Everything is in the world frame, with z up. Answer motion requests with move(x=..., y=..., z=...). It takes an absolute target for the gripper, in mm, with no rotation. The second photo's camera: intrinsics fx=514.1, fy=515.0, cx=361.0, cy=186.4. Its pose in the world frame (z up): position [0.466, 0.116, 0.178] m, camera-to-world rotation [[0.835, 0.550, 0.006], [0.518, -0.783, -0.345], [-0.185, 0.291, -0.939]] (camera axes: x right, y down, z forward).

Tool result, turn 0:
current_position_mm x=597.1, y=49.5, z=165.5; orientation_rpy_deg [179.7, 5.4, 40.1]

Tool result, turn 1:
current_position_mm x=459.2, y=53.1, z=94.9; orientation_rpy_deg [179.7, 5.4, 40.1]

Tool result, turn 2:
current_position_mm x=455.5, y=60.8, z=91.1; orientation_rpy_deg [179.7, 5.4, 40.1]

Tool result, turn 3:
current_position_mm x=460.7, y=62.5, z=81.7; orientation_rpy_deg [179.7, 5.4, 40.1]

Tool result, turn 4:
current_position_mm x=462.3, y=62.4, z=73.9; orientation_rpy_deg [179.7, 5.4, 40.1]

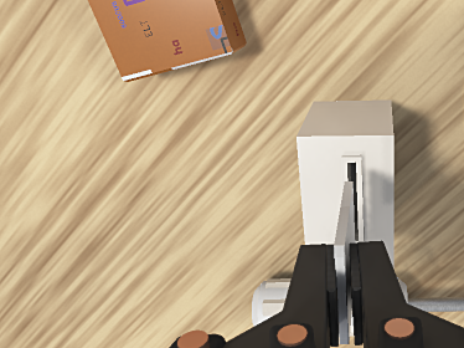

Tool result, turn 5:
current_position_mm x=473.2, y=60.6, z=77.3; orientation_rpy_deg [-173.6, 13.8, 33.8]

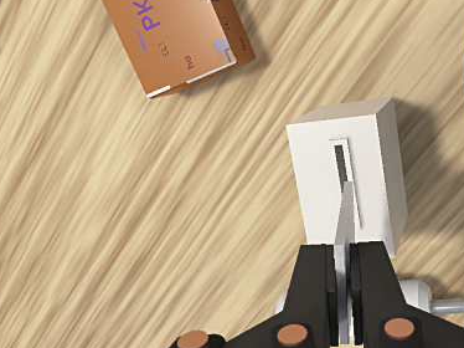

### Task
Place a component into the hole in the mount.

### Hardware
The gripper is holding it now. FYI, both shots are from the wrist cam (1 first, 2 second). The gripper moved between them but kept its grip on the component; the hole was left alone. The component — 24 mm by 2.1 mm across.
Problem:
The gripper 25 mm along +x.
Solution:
move(x=498.2, y=60.6, z=77.3)

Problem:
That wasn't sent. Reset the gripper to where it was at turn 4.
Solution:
move(x=462.3, y=62.4, z=73.9)
